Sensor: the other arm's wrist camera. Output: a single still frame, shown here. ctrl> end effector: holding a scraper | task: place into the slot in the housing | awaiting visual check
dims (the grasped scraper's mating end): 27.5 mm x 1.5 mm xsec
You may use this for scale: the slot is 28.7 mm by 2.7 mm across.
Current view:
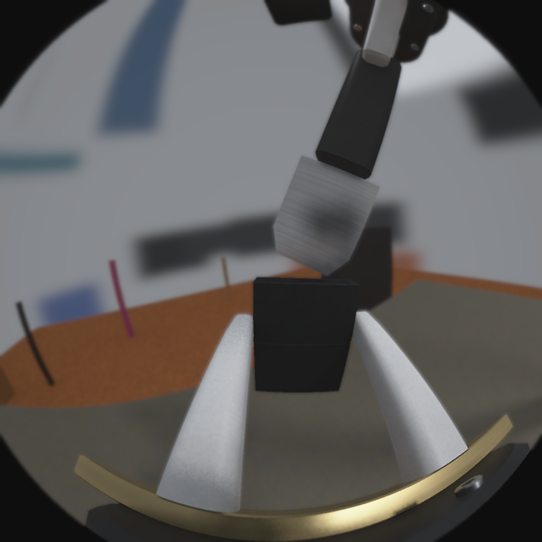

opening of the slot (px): (306,280)
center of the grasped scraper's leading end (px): (301,264)
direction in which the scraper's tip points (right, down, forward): [-0.36, 0.88, 0.31]
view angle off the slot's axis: 77°
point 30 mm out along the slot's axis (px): (309,193)
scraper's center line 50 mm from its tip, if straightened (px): (302,126)
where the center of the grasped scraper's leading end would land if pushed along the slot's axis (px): (300,281)
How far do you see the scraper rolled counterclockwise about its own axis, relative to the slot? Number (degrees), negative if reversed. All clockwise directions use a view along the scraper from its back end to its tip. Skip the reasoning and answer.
-13
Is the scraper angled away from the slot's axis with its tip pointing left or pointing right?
left
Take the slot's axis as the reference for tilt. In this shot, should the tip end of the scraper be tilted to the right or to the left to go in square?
It should be tilted to the right.
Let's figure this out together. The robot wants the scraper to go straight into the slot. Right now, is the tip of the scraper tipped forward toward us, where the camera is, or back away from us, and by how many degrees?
Back away from us, 5 degrees.
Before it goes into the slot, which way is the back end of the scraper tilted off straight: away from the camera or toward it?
The back end is tilted 5° toward the camera.
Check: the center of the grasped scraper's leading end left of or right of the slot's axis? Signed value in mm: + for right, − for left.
-2
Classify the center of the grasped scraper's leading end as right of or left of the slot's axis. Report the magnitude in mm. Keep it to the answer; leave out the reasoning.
left, 2 mm
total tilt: 22°
